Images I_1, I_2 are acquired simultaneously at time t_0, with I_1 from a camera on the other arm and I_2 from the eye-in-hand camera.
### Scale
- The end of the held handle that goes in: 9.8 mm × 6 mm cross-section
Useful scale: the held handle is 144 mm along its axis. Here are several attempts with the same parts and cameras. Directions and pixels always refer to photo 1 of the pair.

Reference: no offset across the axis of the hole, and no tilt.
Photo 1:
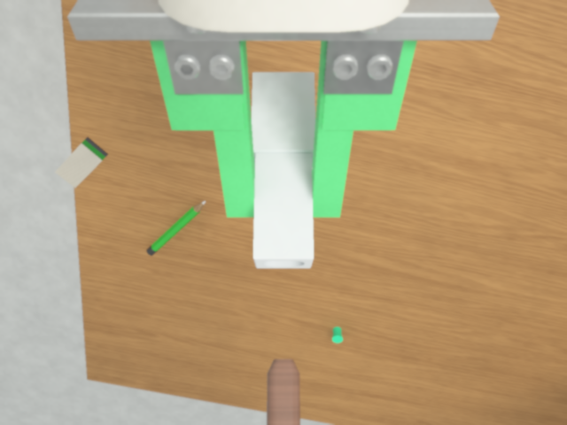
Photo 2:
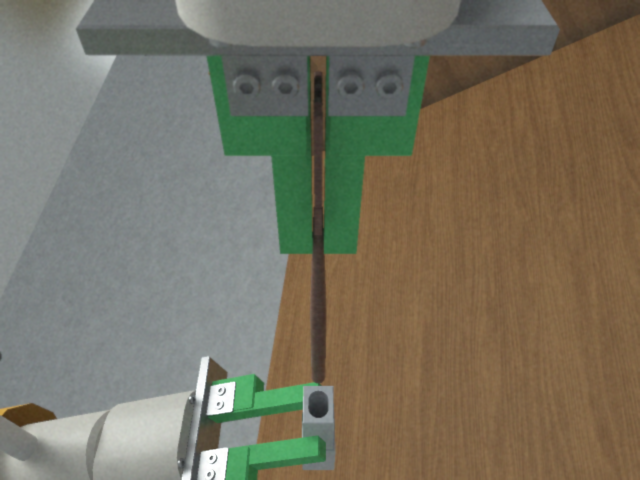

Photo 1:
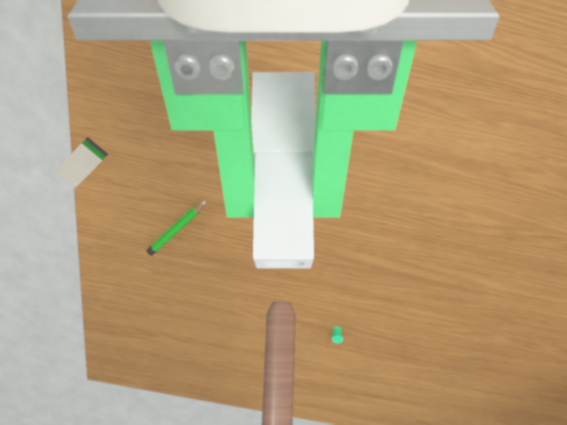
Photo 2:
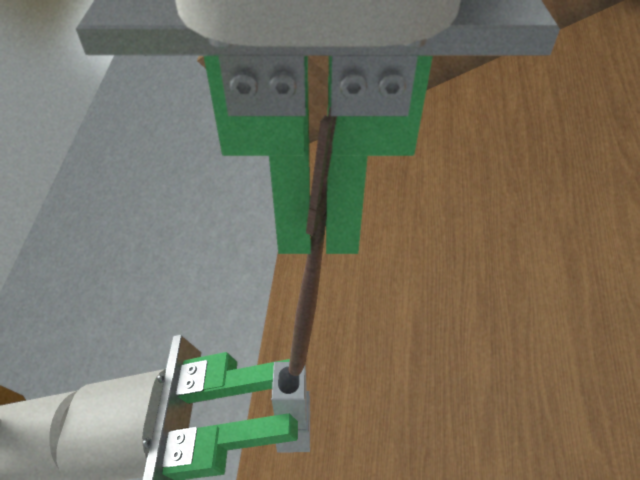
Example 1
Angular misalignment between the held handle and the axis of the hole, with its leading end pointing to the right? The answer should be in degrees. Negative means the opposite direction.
2
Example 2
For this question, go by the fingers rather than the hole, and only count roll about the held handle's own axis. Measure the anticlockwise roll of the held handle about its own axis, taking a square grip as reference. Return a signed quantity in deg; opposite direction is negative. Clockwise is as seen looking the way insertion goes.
-22
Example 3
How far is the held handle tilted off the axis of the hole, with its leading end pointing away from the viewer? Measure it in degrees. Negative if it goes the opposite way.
-6
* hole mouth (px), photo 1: [283, 263]
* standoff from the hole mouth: 11.6 mm

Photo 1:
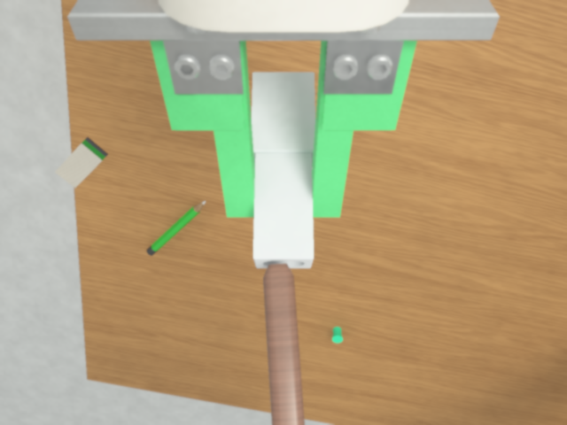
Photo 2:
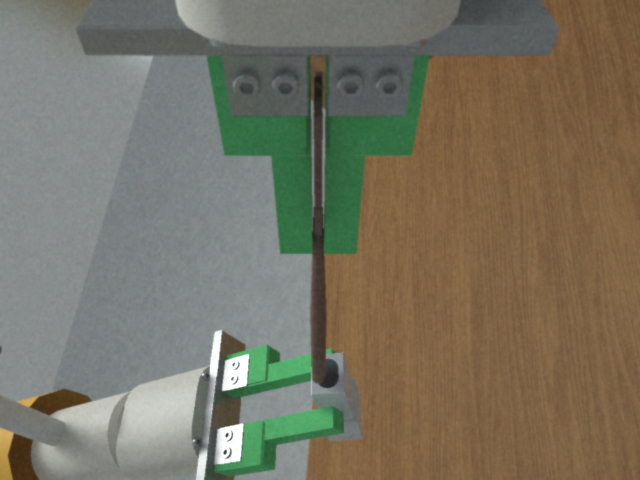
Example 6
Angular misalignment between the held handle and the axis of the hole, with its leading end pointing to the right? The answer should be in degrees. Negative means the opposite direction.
-4
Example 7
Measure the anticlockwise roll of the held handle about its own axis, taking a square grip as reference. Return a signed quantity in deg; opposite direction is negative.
0
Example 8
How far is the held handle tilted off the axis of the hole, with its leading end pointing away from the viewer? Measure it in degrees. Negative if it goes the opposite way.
-9
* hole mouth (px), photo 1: [283, 263]
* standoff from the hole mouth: 1.0 mm

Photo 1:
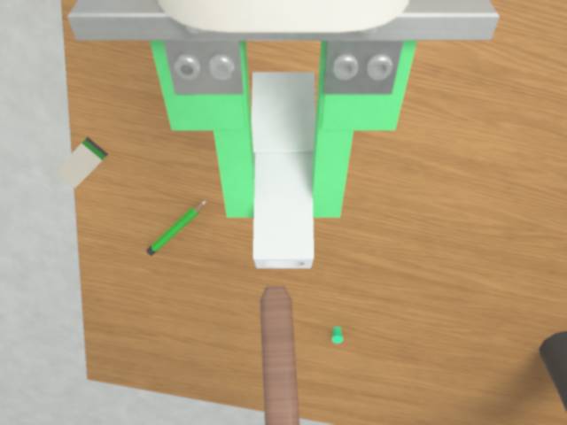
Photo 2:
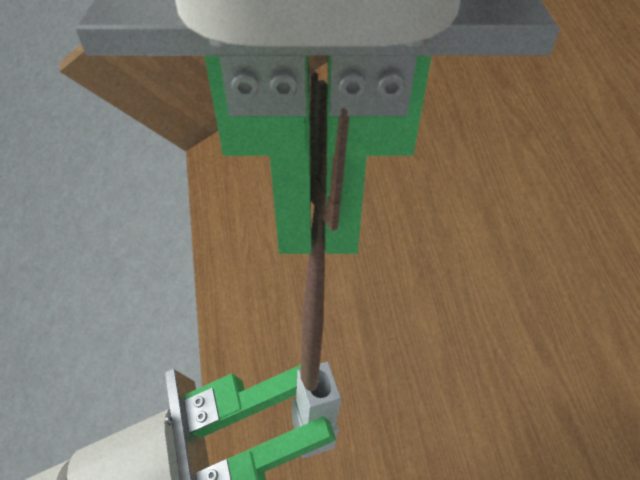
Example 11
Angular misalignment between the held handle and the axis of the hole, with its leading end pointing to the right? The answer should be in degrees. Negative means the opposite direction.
-3
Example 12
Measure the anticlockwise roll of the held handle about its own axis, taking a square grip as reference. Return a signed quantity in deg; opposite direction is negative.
25
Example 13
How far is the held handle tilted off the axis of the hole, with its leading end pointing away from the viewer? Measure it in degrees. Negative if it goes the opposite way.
0
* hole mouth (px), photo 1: [283, 263]
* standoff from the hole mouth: 8.4 mm

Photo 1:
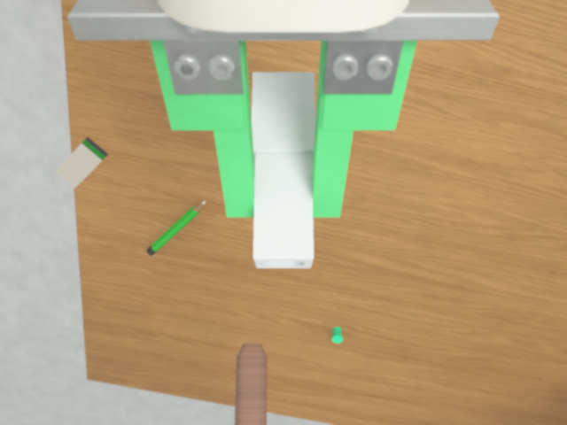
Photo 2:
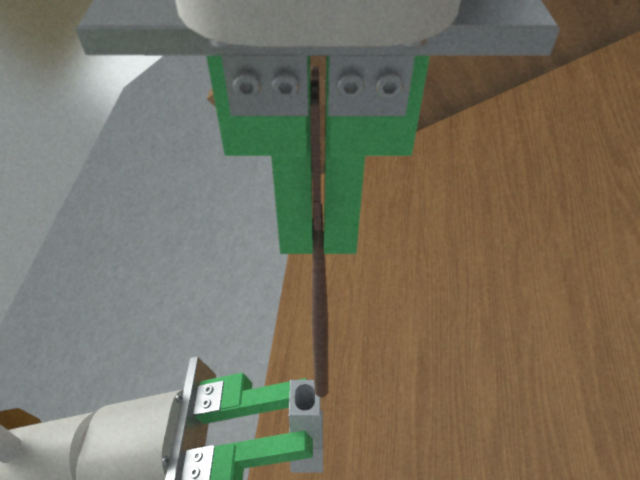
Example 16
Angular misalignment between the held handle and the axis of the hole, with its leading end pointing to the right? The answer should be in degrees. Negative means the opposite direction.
0
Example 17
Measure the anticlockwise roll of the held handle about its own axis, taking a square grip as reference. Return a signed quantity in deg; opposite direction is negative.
0
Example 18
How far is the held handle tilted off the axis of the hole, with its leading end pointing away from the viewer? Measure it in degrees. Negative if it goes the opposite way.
1
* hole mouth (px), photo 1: [283, 263]
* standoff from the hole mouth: 24.8 mm
